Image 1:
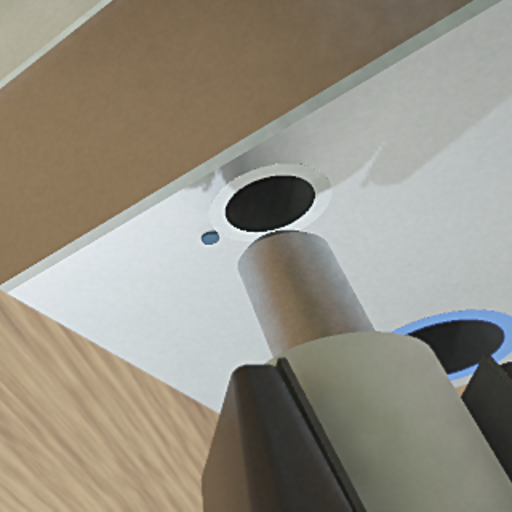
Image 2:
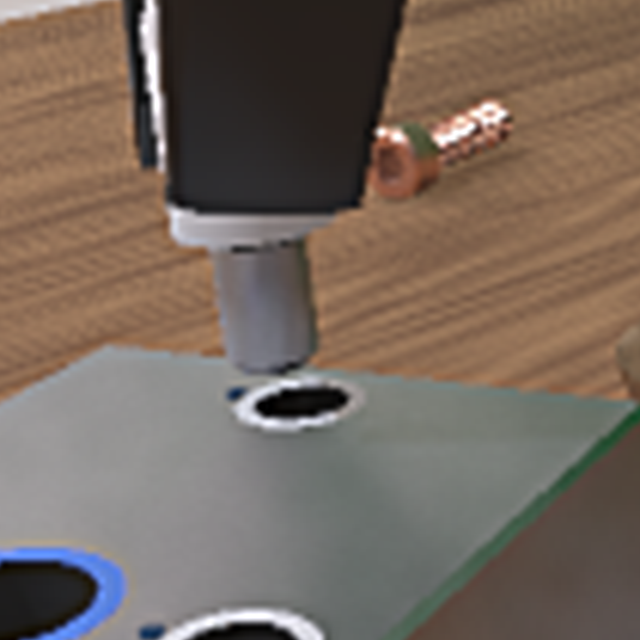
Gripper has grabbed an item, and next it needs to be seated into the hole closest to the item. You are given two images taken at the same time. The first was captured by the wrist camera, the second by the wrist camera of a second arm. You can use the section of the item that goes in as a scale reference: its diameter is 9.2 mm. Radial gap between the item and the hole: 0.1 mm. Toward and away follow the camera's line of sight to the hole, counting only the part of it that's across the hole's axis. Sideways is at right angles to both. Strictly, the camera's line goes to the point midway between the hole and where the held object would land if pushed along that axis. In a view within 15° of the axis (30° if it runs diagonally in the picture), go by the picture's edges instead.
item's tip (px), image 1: x=277, y=248
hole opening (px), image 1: x=269, y=204
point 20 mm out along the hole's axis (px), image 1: x=360, y=383
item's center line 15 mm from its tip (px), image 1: x=343, y=388
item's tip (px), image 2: x=274, y=365
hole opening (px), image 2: x=301, y=402
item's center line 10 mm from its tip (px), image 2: x=261, y=264
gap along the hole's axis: 4 mm
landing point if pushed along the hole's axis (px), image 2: x=279, y=406
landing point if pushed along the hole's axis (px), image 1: x=262, y=217
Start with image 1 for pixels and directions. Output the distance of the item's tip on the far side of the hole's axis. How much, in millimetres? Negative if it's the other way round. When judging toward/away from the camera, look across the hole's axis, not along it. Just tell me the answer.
2
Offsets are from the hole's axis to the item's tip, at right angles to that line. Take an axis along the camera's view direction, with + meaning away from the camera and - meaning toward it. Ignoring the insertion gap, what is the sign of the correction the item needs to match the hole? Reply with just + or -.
-
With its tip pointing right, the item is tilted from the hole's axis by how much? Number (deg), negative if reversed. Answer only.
1
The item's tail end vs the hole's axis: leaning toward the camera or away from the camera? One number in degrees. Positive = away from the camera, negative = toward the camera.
1
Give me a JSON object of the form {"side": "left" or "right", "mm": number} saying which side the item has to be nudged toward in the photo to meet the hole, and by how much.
{"side": "right", "mm": 1}
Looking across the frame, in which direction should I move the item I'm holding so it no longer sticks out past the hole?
To the right.
